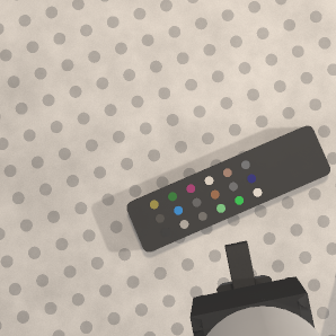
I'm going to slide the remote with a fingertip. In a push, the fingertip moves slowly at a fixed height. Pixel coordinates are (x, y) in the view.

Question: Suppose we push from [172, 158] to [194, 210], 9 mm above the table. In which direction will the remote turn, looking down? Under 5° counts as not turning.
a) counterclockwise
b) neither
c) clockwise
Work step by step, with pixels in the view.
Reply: In the view, it goes mostly down.
The center of mass is at [228, 187].
The push's line passes left of the center of mass.
Pushing down, left of the center of mass, turns it counterclockwise.
Answer: a
